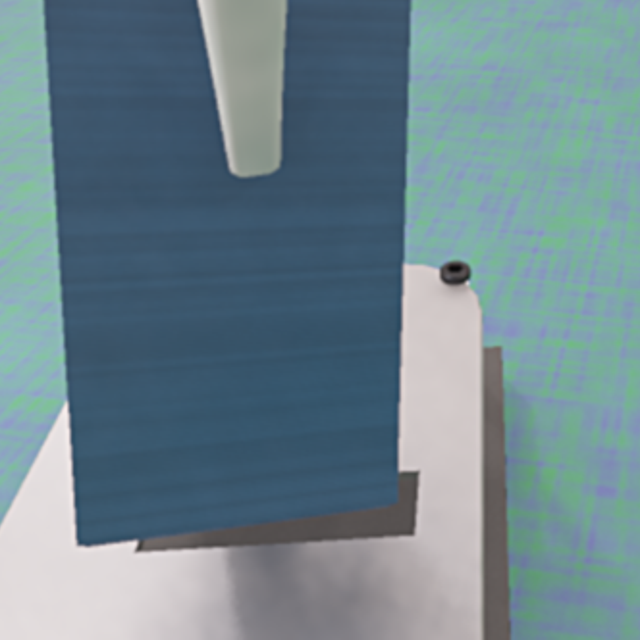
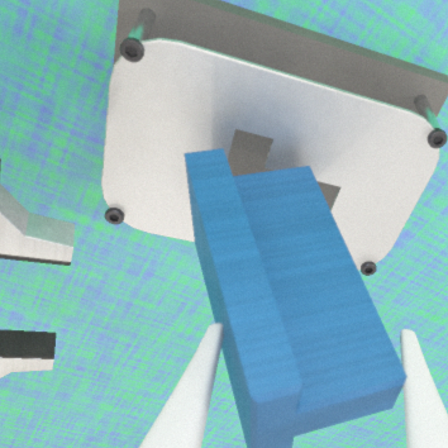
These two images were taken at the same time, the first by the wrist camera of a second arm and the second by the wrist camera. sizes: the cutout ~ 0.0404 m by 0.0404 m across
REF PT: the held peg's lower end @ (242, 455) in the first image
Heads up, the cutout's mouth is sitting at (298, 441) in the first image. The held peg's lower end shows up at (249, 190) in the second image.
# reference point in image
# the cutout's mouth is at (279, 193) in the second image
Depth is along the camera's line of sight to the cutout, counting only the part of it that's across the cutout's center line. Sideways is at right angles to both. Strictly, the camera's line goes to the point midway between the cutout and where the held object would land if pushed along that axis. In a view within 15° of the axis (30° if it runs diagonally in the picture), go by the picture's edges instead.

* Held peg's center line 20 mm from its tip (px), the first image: (240, 329)
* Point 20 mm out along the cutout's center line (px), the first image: (280, 348)
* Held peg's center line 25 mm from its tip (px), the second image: (269, 246)
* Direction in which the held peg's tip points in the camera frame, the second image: [-0.32, -0.77, 0.55]
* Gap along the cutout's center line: 9.6 mm
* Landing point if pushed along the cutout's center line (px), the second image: (250, 174)
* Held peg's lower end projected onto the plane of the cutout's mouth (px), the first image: (252, 499)
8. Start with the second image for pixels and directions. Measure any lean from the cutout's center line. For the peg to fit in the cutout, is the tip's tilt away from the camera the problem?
No
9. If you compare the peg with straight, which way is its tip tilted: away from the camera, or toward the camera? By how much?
Toward the camera, 9.1 degrees
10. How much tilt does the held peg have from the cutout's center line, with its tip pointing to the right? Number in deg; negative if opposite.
-15.1
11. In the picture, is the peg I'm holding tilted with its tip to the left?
Yes
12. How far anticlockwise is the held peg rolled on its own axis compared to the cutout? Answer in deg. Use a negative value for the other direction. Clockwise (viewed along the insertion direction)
14.6
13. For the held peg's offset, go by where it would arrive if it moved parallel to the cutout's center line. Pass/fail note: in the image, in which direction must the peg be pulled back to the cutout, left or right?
Right
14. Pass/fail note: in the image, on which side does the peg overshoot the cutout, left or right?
Left
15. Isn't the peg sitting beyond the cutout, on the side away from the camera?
No
